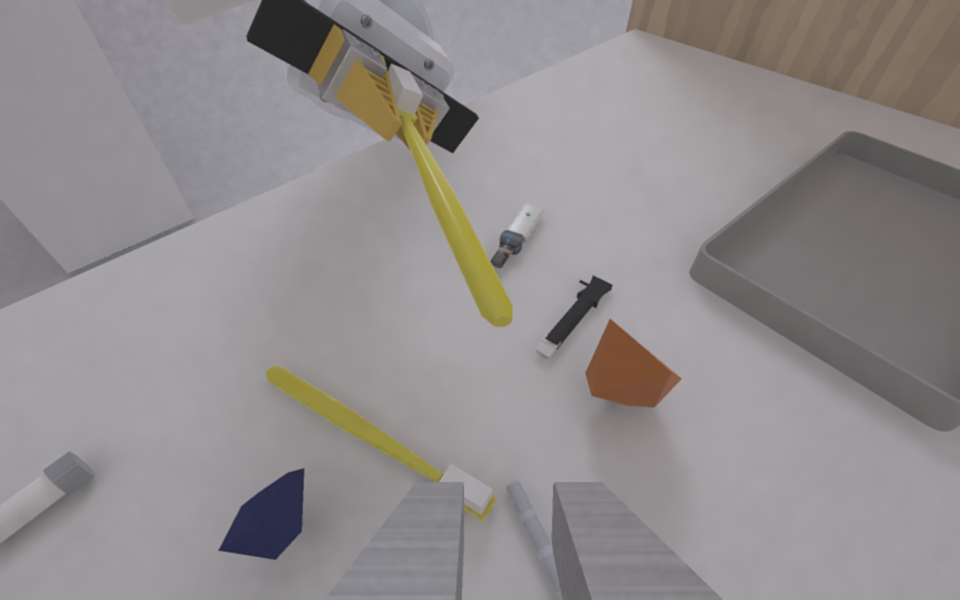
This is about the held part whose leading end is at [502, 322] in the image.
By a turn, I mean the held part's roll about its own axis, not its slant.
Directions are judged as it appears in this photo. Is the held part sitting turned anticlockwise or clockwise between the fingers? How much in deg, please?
Anticlockwise, 10°
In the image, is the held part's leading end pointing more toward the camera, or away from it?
Toward
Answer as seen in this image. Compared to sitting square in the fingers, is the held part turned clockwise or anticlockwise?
Anticlockwise
